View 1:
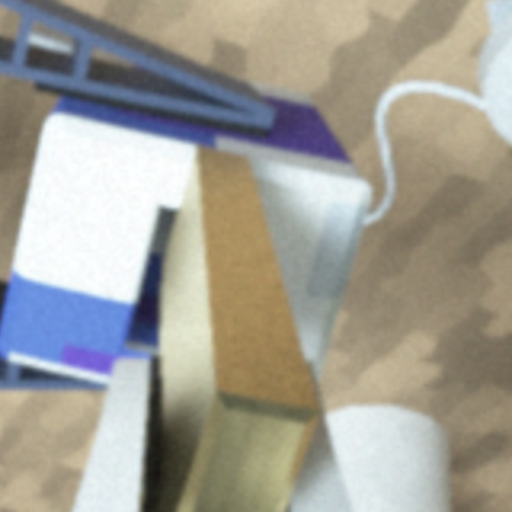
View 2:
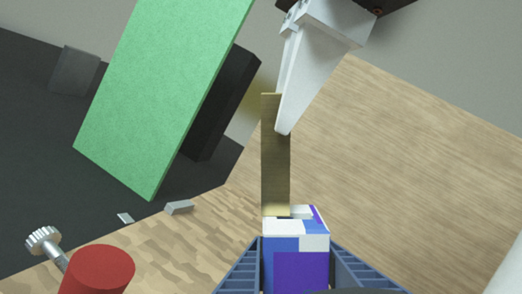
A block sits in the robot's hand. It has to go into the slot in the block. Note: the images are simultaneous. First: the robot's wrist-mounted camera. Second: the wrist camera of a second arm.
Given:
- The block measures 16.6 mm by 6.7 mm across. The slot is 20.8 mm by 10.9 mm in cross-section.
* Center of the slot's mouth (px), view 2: (294, 215)
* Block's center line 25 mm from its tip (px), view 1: (211, 277)
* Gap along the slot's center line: 0.1 mm
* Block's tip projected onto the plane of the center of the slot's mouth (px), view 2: (275, 215)
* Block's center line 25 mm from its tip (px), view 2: (275, 173)
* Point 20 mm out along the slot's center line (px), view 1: (184, 352)

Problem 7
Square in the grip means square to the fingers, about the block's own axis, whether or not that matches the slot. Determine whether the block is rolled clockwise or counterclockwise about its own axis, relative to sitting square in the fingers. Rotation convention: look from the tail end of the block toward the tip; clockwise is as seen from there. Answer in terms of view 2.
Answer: Clockwise
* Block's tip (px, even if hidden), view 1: (205, 210)
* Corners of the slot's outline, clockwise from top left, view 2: (276, 212), (310, 211), (313, 218), (277, 218)
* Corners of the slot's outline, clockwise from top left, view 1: (159, 206), (244, 224), (206, 368), (124, 351)
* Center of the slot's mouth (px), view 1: (183, 289)
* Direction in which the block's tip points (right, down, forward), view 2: [0.00, 0.99, 0.12]
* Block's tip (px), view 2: (275, 214)
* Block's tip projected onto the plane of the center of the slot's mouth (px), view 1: (205, 209)

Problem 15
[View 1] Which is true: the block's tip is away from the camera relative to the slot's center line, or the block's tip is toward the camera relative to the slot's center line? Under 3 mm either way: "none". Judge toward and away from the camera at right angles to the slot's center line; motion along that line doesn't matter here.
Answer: Toward

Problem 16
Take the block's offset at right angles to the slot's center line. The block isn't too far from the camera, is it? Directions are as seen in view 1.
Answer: No, it isn't.

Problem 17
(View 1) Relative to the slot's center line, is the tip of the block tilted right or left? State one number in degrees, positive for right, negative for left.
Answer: 0
